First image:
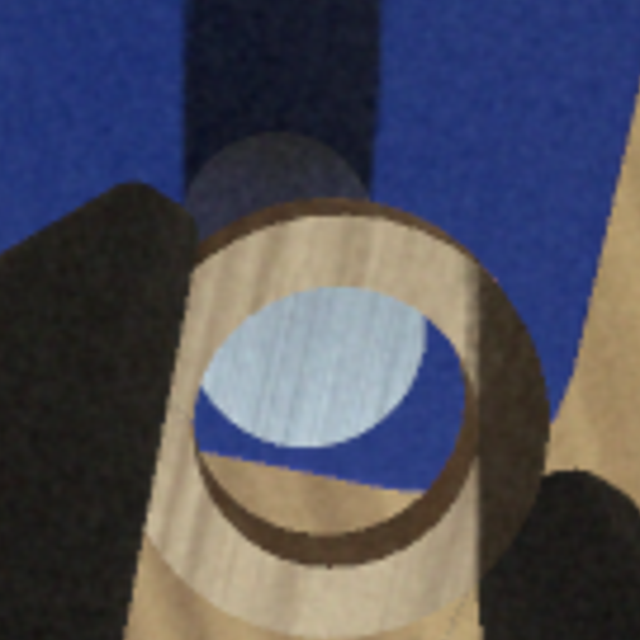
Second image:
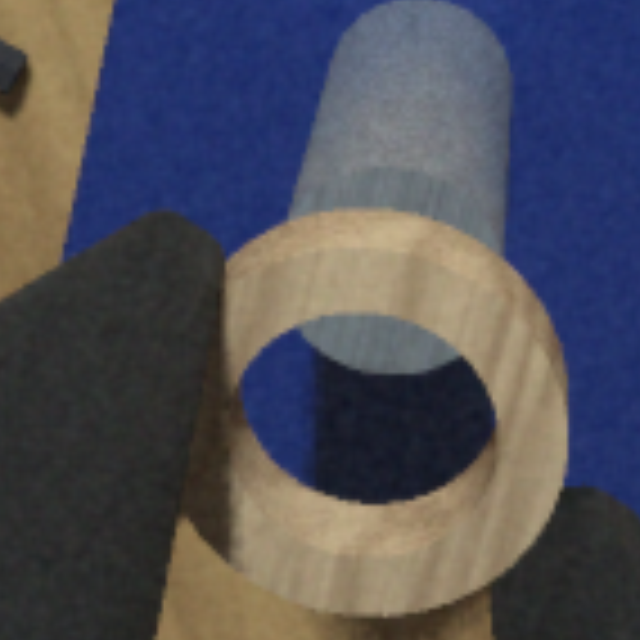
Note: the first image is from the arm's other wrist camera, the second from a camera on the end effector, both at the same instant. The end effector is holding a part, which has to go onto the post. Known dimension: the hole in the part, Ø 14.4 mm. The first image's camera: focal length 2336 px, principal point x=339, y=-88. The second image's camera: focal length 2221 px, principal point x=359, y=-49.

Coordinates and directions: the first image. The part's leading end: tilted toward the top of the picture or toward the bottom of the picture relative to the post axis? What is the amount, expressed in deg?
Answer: 0 deg

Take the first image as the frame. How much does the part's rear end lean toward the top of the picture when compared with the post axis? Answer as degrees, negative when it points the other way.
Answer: 0

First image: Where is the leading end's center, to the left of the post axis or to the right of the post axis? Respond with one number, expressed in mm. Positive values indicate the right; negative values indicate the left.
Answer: 0.0
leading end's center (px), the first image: x=328, y=399
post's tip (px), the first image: x=307, y=331
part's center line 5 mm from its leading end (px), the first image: x=335, y=425
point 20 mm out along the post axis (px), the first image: x=334, y=421
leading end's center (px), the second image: x=370, y=388
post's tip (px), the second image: x=389, y=272
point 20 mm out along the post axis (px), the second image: x=364, y=431
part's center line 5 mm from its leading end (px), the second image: x=363, y=432
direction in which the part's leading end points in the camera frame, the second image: [0.08, -0.28, 0.96]
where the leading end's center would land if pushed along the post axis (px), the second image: x=389, y=271
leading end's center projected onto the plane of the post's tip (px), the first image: x=308, y=333
